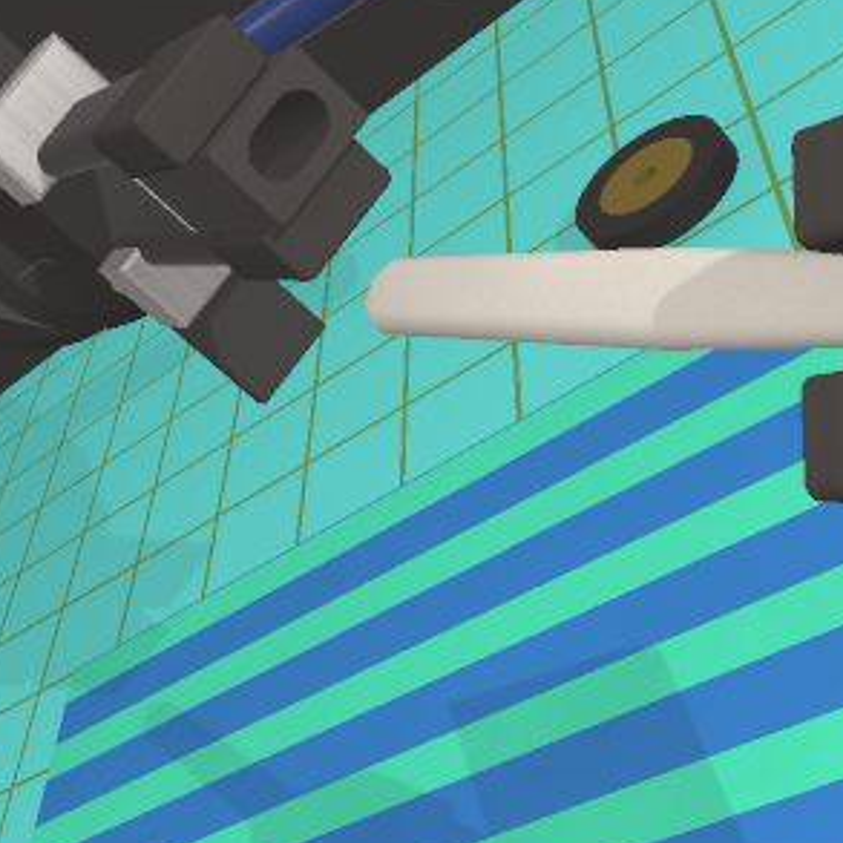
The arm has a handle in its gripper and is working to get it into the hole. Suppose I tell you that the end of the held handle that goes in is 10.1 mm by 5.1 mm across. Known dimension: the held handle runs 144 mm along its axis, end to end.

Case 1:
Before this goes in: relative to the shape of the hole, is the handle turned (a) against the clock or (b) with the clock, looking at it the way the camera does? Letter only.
a
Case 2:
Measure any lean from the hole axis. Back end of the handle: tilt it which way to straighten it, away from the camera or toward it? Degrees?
Toward the camera, 6°
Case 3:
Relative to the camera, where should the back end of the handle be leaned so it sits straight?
Toward the camera
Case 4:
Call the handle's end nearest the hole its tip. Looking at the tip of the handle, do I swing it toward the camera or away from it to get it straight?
Away
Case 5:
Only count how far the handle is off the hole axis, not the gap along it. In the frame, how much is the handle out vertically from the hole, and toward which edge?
22.3 mm, toward the bottom edge
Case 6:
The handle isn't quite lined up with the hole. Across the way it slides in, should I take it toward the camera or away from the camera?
toward
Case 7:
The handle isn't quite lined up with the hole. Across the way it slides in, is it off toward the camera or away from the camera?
away
